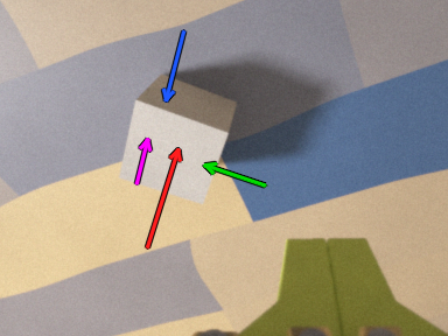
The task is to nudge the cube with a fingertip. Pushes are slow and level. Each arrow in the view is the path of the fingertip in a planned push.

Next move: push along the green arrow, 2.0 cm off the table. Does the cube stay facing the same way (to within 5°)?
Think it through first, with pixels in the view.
The push goes from (264, 185) to (205, 165).
In the view, it goes mostly left.
The center of mass is at (181, 137).
The push's line passes below the center of mass.
Pushing left, below the center of mass, turns it clockwise.
Answer: No.
